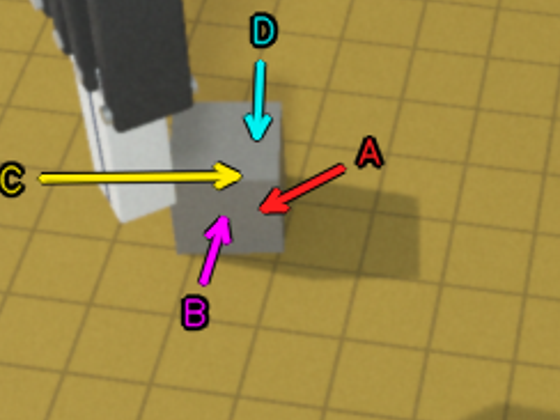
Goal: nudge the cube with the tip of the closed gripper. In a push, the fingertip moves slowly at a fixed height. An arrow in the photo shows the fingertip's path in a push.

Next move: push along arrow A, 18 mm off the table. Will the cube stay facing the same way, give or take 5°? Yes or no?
No
